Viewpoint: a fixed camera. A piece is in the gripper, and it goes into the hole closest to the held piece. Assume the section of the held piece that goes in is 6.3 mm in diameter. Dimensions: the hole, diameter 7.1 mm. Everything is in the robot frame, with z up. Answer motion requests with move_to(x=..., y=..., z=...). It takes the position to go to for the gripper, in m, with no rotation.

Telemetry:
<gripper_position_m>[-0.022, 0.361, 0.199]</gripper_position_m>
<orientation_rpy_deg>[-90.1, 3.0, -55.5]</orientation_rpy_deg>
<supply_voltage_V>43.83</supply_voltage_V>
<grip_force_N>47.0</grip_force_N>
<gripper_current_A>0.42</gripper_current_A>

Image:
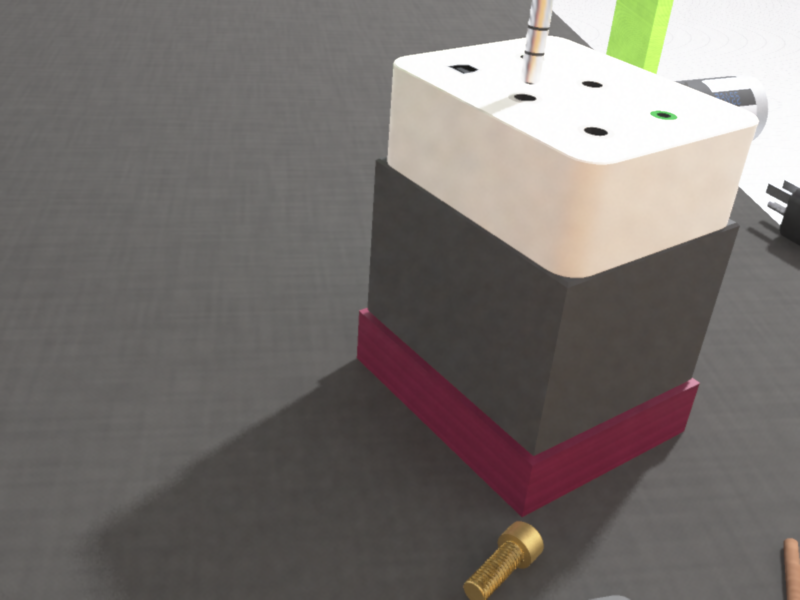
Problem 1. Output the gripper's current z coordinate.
0.199 m
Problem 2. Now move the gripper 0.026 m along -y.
move_to(x=-0.022, y=0.335, z=0.199)
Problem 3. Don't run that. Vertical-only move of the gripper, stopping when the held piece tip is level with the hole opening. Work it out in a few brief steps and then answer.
Now at [-0.022, 0.361, 0.199]
Move by [0.000, 0.000, -0.004]
x: -0.022 + 0.000 = -0.022
y: 0.361 + 0.000 = 0.361
z: 0.199 - 0.004 = 0.195
Final answer: move_to(x=-0.022, y=0.361, z=0.195)
